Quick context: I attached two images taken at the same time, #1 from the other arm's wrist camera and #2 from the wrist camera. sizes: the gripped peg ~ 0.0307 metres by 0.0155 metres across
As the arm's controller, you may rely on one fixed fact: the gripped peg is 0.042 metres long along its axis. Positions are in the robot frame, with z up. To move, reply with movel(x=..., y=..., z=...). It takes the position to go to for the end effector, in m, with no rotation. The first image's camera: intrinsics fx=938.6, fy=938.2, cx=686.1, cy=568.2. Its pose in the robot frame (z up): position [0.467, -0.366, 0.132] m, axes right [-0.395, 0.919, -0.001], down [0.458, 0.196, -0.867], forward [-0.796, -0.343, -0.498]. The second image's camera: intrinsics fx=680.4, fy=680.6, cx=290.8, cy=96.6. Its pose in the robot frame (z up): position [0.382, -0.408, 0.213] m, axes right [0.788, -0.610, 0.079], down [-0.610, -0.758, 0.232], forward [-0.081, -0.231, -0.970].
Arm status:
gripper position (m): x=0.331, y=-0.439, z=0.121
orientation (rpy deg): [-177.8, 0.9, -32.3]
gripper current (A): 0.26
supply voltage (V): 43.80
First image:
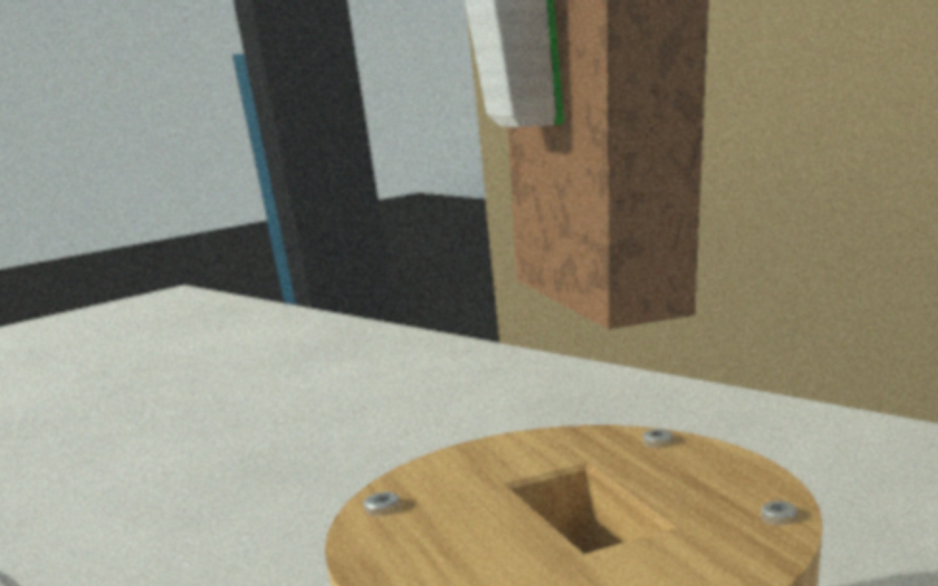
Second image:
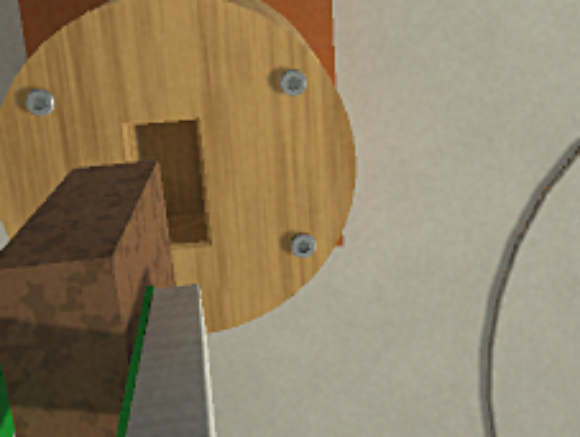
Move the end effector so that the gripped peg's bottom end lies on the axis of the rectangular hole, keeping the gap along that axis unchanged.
movel(x=0.332, y=-0.444, z=0.121)
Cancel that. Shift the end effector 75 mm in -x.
movel(x=0.256, y=-0.439, z=0.121)
